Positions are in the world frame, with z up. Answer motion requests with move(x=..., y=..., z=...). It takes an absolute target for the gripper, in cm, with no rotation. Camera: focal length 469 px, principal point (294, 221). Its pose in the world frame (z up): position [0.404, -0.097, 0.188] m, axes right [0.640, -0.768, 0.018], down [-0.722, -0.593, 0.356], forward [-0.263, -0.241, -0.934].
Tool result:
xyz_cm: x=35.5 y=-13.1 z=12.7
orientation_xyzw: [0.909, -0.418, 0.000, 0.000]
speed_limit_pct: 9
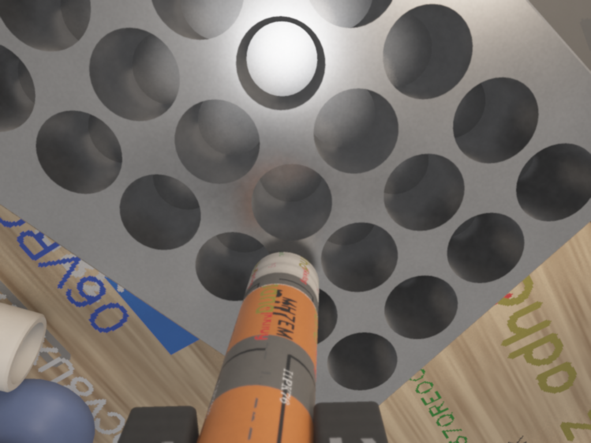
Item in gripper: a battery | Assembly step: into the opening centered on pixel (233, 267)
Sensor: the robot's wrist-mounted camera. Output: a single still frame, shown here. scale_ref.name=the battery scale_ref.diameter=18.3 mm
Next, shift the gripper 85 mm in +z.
move(x=35.5, y=-13.1, z=21.2)
